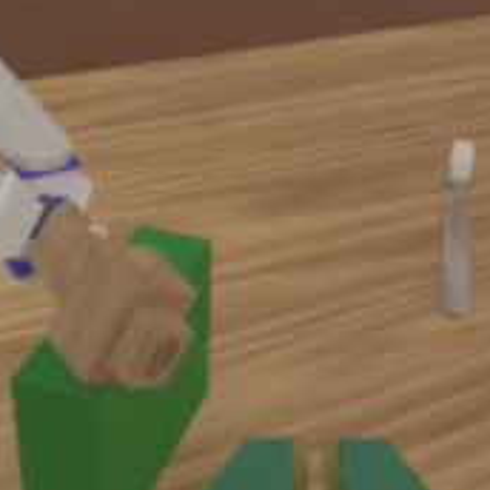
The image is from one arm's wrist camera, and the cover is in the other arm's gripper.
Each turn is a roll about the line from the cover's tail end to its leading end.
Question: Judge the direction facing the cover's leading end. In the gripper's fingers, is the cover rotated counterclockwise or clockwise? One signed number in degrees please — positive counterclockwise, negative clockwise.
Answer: -24
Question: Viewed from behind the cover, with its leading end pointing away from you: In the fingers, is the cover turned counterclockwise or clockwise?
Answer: counterclockwise
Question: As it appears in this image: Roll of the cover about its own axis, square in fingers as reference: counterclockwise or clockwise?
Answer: clockwise
